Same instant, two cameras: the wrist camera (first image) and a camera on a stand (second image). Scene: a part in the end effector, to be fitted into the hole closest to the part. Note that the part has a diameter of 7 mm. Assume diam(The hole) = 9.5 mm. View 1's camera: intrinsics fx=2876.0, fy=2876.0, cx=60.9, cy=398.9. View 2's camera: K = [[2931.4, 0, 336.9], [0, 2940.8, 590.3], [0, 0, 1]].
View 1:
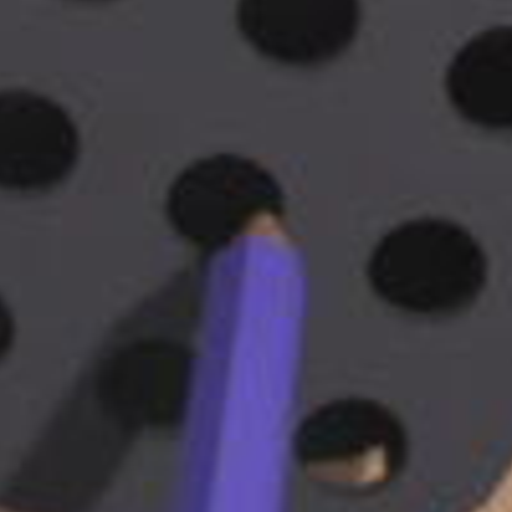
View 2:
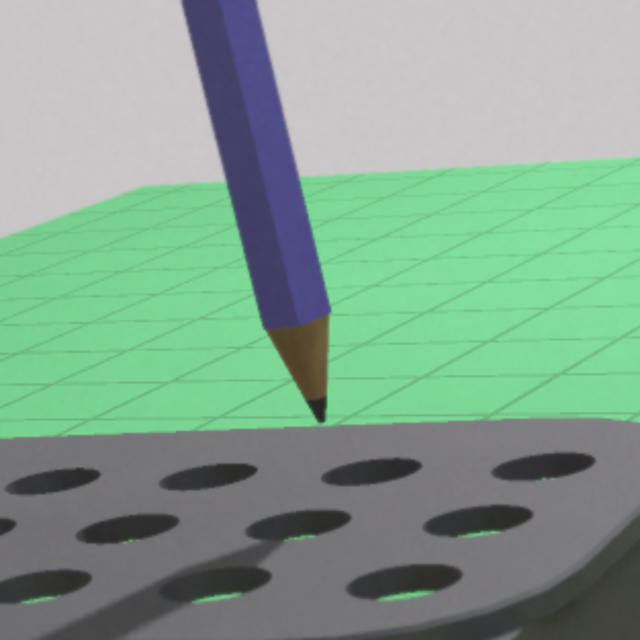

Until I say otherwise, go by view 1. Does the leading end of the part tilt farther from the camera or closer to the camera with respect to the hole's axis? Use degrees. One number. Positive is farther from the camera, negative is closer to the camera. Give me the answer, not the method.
-3.1
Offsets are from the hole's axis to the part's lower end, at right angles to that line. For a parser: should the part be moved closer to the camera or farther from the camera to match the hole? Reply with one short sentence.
It should be moved farther from the camera.
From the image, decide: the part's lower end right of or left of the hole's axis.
Right
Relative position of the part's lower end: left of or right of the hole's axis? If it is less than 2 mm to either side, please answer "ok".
Right
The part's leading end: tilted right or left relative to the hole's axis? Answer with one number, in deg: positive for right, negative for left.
5.4
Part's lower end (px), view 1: (266, 212)
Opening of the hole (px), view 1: (224, 209)
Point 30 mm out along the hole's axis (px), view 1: (230, 389)
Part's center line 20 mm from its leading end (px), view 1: (247, 346)
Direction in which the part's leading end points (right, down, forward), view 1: [0.12, -0.52, 0.84]
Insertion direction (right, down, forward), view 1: [0.03, -0.47, 0.88]
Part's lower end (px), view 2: (322, 422)
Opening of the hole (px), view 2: (297, 524)
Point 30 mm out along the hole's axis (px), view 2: (248, 184)
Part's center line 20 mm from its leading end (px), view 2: (268, 202)
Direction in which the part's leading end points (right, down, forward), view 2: [0.23, 0.92, 0.32]
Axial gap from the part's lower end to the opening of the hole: 8 mm
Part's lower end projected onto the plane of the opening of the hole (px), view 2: (334, 510)
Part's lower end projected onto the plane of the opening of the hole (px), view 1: (263, 168)
